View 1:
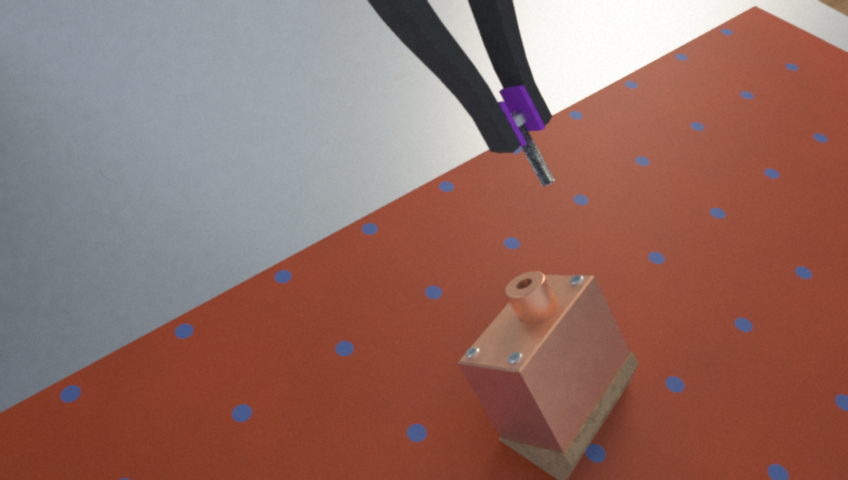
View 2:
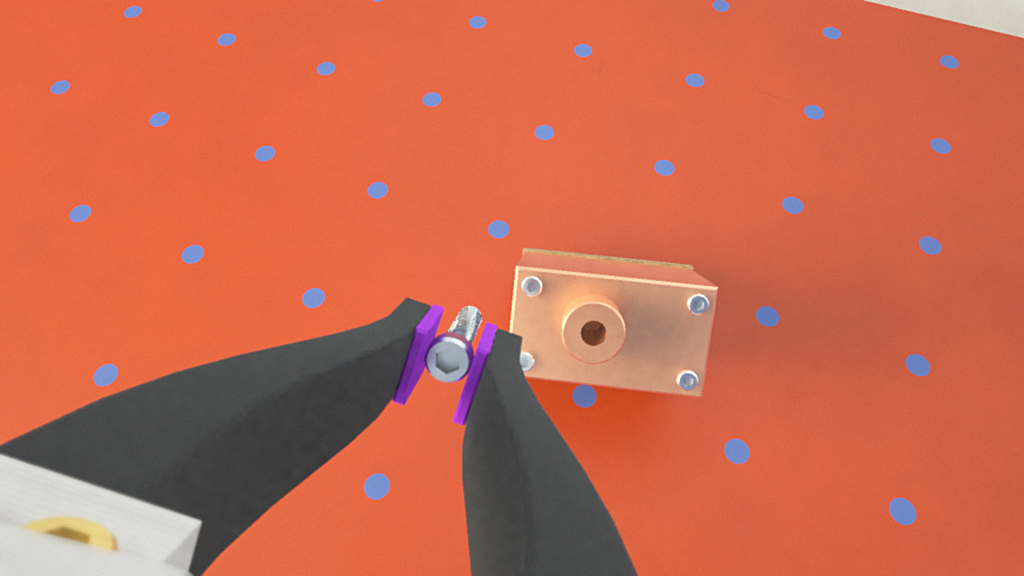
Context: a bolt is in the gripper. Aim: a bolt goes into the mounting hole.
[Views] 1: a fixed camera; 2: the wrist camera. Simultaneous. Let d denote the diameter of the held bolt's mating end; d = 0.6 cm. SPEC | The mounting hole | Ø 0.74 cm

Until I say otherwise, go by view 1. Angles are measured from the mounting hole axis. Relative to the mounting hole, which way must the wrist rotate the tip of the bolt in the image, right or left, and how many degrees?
Left, 3 degrees

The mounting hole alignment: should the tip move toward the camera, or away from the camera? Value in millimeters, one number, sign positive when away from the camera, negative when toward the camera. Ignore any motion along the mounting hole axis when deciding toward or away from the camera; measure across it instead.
-17.6

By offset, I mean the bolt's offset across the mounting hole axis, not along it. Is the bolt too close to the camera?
No.

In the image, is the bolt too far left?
No

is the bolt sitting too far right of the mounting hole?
yes

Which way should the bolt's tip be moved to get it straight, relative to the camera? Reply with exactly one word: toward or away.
away
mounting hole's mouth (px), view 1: [524, 283]
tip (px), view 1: [548, 182]
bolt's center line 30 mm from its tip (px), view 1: [515, 121]
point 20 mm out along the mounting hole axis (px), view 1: [504, 245]
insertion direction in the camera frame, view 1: [0.45, 0.81, 0.37]
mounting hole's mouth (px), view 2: [593, 333]
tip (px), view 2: [470, 317]
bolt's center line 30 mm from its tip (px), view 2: [450, 356]
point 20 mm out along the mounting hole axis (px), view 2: [596, 350]
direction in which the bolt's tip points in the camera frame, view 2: [0.07, -0.21, 0.98]
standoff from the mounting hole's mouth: 29.1 mm
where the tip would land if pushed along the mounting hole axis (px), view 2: [484, 297]
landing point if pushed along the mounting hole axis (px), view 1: [574, 238]
